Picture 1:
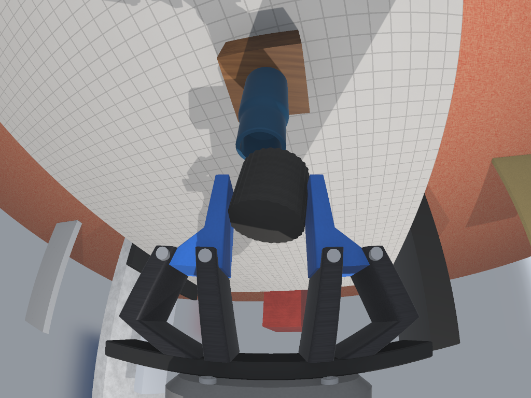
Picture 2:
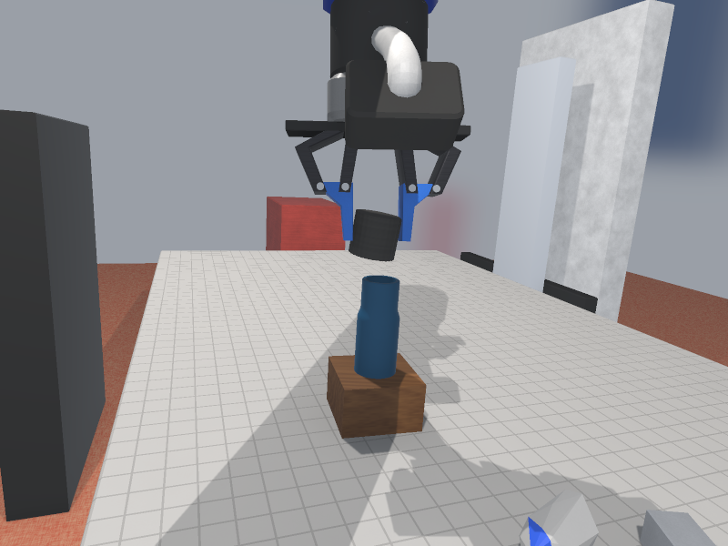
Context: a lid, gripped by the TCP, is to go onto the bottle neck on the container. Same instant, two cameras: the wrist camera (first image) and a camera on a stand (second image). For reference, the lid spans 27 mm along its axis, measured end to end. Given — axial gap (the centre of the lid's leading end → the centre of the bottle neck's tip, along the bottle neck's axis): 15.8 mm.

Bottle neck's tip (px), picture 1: (260, 148)
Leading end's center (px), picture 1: (275, 173)
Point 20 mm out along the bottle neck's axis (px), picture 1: (258, 179)
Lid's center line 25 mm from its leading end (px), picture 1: (265, 220)
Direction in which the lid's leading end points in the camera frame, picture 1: [0.17, -0.78, 0.60]
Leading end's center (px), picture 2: (371, 254)
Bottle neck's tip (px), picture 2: (381, 279)
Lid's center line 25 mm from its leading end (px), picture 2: (378, 216)
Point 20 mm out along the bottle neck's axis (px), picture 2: (383, 249)
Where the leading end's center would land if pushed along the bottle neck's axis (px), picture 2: (369, 278)
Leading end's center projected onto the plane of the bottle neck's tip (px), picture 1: (276, 149)

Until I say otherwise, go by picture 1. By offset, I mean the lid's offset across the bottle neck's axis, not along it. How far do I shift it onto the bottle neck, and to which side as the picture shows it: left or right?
7.4 mm to the left

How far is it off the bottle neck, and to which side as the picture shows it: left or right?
7.4 mm to the right

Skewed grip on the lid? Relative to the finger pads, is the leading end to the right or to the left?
Right

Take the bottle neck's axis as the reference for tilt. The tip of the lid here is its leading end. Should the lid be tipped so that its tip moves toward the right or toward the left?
Its tip should move toward the left.

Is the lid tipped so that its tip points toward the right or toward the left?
Its tip points toward the right.

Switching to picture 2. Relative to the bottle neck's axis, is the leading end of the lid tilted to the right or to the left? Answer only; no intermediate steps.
Left
